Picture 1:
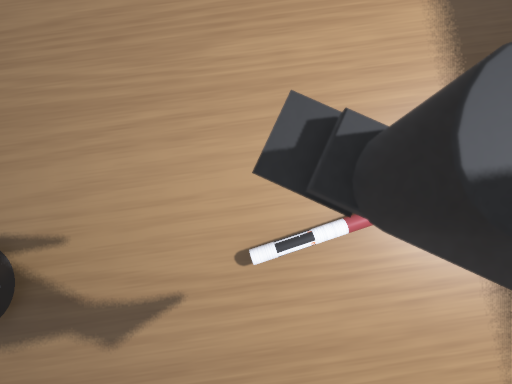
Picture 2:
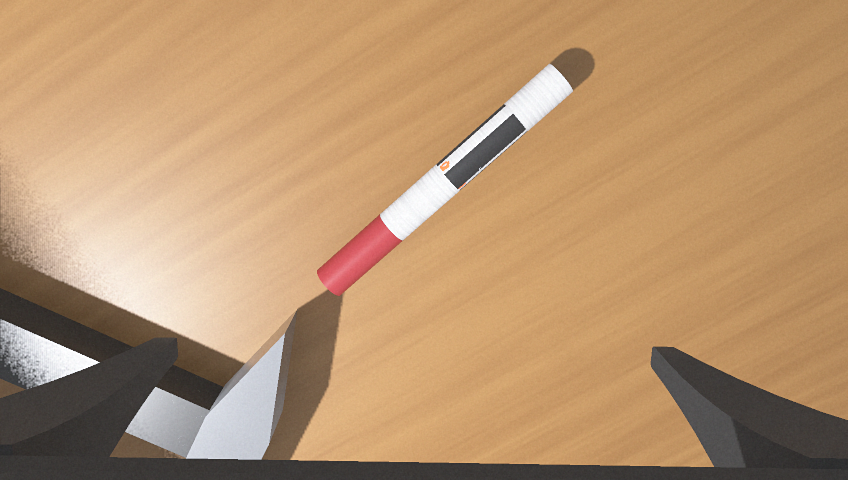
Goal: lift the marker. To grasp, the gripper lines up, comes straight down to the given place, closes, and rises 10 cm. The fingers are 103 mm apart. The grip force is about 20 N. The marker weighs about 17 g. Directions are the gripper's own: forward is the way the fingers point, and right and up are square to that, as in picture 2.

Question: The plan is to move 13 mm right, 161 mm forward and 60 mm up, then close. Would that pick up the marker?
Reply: No.

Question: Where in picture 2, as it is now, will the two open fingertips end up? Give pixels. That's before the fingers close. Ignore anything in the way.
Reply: [331, 63] and [571, 69]

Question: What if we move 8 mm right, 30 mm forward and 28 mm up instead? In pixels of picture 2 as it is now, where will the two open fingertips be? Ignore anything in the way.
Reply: [245, 192] and [655, 200]

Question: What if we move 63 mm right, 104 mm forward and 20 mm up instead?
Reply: [451, 182] and [735, 188]
